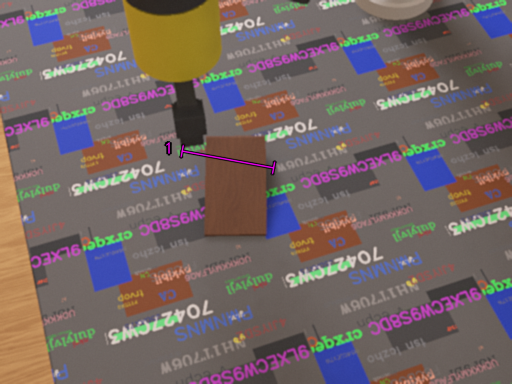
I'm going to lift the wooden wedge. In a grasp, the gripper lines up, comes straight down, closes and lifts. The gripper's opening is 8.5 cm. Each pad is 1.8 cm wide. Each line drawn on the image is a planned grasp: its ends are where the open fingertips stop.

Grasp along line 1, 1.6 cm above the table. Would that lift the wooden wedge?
Yes.
